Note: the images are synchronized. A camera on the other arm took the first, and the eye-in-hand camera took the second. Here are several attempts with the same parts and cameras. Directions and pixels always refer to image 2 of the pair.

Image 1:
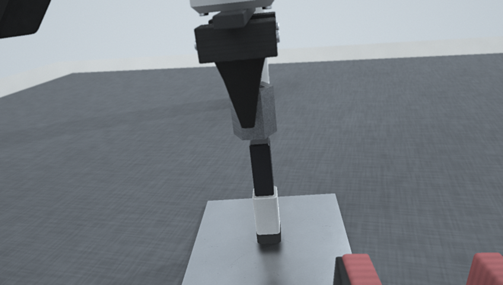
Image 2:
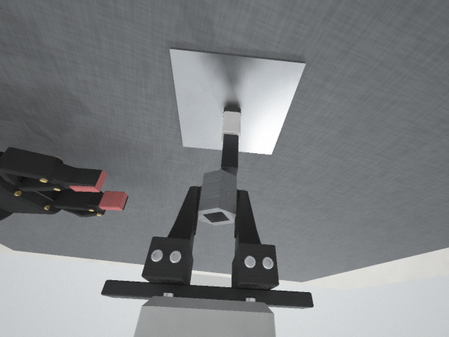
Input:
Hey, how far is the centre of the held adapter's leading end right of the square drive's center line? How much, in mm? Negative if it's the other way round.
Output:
-6.3

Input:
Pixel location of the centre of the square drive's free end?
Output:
[228, 173]

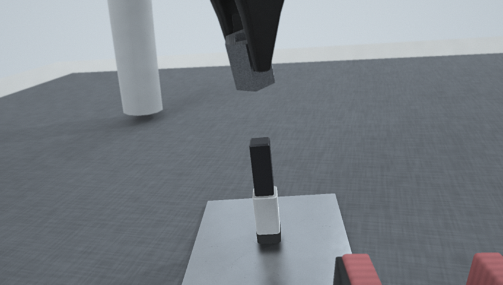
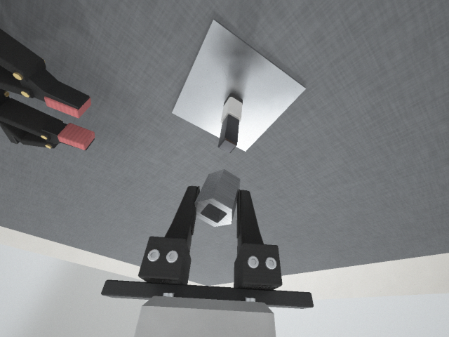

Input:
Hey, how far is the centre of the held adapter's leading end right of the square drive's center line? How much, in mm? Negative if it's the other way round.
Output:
1.3

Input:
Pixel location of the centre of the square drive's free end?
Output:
[227, 146]

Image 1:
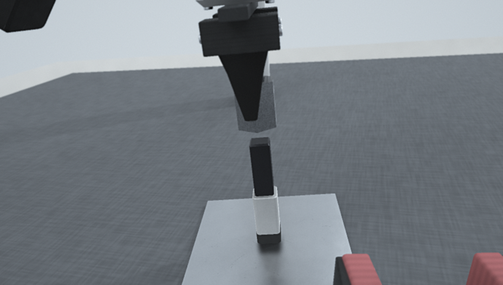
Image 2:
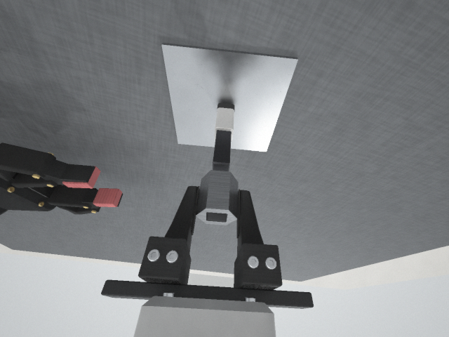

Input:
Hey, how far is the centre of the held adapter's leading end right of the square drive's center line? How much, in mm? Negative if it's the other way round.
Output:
0.0

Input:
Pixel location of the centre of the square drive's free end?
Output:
[220, 168]

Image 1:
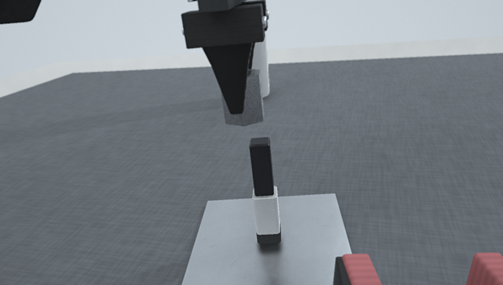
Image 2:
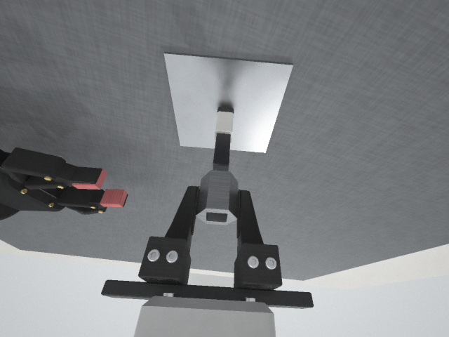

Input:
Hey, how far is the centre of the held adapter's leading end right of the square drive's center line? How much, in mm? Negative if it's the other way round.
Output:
0.0

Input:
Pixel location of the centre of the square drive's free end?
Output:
[220, 169]

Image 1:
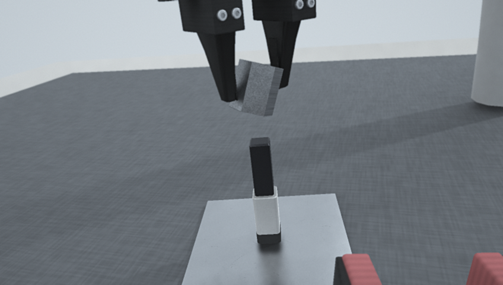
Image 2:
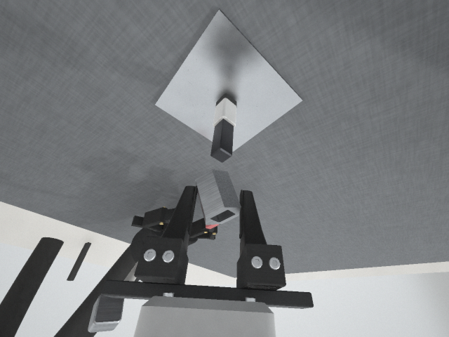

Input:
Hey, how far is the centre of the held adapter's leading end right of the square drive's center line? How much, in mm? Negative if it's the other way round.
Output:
-5.1

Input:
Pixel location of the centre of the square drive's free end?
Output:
[221, 156]
